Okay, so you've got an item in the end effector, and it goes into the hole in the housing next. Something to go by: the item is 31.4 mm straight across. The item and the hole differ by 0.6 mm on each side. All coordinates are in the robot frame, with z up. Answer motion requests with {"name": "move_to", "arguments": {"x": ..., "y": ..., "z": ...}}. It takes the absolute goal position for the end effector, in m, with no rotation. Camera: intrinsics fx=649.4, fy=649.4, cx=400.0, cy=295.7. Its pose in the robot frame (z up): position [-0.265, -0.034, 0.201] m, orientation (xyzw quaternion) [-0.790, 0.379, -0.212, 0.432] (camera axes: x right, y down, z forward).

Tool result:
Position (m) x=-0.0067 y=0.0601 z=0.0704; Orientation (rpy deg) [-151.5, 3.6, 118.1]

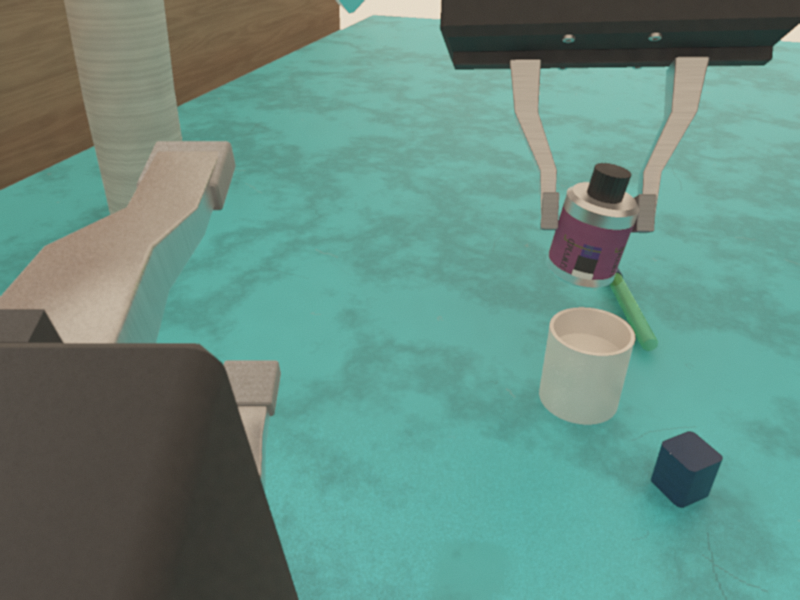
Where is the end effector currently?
x=-0.0067 y=0.0601 z=0.0704
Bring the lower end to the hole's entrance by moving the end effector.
{"name": "move_to", "arguments": {"x": -0.0313, "y": 0.0403, "z": 0.0598}}
